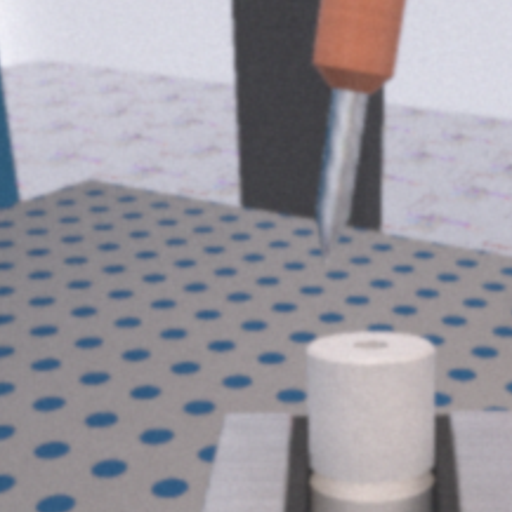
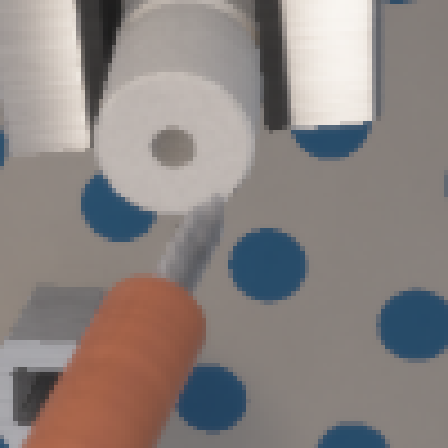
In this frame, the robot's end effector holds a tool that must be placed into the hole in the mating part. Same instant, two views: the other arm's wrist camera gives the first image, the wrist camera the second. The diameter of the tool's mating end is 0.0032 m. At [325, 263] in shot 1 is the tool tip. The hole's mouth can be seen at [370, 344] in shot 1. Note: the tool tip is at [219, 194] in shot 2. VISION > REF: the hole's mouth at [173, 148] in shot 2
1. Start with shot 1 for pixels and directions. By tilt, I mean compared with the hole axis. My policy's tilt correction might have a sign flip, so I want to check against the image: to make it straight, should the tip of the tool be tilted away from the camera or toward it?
The tip should be tilted toward the camera.
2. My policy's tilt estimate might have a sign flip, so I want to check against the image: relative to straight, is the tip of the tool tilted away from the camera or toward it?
The tip is tilted away from the camera.
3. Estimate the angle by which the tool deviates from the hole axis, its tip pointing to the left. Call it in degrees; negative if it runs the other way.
+9.7
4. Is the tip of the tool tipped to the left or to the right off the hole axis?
left
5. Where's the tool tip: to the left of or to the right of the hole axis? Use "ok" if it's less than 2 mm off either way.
left
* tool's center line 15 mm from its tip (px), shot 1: [348, 106]
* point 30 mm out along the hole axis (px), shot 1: [367, 28]
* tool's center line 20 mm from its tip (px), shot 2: [146, 336]
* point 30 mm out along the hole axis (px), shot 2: [131, 370]
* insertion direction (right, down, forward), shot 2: [0.13, -0.66, 0.74]
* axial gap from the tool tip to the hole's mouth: 8.3 mm
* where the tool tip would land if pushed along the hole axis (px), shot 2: [227, 139]
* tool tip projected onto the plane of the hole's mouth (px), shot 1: [326, 345]
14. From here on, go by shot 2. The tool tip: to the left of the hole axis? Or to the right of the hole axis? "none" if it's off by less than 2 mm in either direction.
right
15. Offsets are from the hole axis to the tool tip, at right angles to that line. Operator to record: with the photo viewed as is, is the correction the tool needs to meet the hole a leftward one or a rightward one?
Leftward
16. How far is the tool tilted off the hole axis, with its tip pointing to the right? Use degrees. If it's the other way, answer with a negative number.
+10.2
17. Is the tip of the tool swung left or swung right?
It's swung right.
